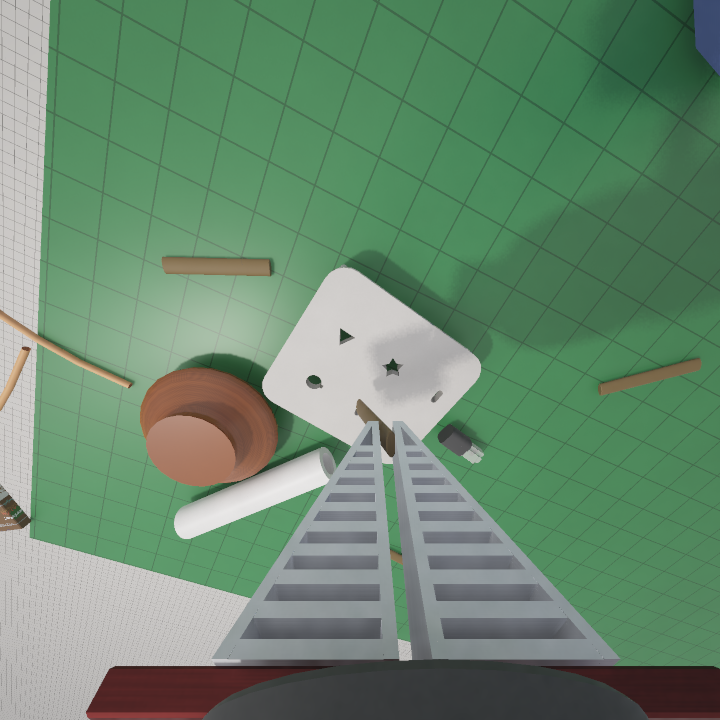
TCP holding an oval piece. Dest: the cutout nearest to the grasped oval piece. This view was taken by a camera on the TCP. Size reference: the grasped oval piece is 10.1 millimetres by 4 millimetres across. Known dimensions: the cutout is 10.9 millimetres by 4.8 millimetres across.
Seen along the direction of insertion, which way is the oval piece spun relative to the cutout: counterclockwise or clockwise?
It's spun counterclockwise.
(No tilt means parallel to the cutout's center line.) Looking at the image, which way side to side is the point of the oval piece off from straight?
Left
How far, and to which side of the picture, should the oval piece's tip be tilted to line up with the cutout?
11° to the right
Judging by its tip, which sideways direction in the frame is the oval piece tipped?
Left
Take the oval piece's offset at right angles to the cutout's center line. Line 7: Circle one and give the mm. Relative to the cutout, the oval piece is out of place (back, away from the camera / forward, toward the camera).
Forward, toward the camera, 12 mm
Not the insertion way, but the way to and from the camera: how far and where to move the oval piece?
12 mm farther from the camera
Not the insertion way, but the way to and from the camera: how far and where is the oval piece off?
12 mm too close to the camera
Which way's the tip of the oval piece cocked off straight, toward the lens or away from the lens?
Away
